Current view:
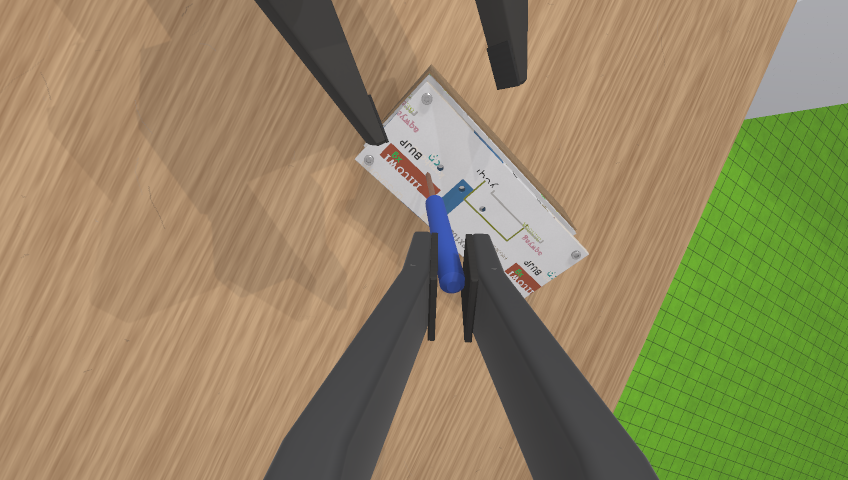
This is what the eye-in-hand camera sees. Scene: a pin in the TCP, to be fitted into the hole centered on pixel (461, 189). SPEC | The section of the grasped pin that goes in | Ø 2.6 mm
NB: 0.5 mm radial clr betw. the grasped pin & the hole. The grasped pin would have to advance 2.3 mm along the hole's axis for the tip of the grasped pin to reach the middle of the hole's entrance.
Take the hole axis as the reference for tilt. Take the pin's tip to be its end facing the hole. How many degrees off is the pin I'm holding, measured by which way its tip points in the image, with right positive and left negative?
-7°

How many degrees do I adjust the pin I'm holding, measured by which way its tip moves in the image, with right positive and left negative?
7°

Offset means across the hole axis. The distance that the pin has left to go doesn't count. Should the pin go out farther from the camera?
Yes

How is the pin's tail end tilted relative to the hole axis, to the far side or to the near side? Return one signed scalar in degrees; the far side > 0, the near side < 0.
1

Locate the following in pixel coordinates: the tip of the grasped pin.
(427, 172)

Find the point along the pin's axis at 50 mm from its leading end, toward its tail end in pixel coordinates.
(437, 215)

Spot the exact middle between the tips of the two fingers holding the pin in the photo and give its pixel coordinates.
(449, 262)

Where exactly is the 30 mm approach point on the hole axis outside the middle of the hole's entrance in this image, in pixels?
(464, 213)

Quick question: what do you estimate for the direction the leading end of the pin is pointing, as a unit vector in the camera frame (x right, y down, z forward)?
[-0.07, -0.50, 0.86]

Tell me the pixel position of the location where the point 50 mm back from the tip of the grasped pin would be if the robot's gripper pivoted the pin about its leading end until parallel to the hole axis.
(422, 214)

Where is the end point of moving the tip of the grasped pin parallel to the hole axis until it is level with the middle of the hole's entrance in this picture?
(427, 170)
